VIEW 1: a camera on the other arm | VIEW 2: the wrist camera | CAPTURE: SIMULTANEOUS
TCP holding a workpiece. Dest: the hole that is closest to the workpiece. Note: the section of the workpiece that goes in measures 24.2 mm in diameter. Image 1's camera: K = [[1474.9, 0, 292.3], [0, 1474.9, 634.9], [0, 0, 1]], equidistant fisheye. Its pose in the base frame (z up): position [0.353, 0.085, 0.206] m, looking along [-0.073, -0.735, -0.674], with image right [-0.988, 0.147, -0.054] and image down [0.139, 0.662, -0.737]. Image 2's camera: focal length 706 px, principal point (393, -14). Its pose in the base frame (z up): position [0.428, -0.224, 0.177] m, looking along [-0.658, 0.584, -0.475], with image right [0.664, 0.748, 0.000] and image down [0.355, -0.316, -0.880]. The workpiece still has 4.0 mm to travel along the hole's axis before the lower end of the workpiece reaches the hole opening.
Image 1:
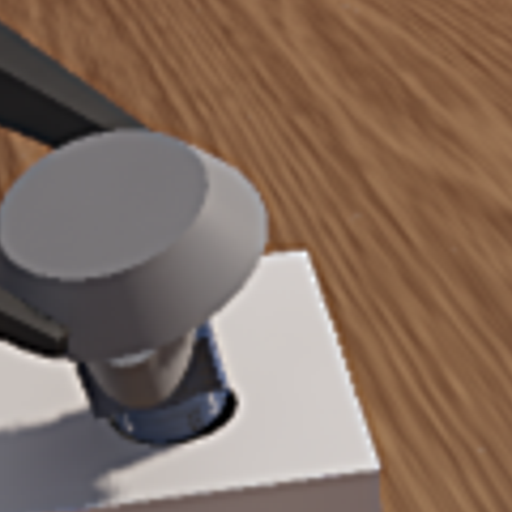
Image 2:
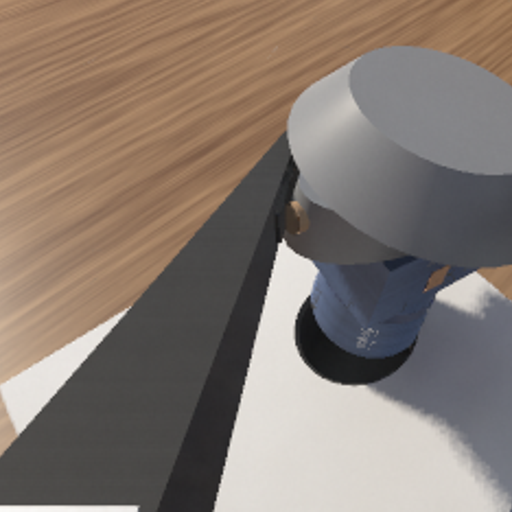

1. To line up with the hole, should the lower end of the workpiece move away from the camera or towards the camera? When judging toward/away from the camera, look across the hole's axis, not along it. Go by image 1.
Away
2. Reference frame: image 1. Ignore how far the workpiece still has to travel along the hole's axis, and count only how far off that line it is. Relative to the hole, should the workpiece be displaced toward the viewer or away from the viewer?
Away from the viewer
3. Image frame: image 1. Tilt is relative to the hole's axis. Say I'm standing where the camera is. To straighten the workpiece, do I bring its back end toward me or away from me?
Away
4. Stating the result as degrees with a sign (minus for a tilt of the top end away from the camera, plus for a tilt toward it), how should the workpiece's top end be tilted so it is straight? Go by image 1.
-16°
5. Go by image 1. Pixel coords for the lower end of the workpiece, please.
(169, 397)
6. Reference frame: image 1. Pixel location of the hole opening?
(173, 408)
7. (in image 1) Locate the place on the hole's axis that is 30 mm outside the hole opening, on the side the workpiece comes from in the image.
(157, 277)
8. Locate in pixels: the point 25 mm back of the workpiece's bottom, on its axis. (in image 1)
(140, 312)
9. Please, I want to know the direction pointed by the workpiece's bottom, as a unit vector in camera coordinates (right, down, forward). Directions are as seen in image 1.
[0.16, 0.50, 0.85]
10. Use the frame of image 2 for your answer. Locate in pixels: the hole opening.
(356, 325)
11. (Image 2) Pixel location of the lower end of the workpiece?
(365, 308)
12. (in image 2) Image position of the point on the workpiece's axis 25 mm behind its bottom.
(400, 220)
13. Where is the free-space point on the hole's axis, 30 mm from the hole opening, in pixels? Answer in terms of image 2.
(352, 223)
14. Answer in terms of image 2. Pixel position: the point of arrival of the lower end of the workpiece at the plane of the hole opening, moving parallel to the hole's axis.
(365, 320)
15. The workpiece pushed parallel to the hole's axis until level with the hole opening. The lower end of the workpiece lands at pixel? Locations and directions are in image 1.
(171, 413)
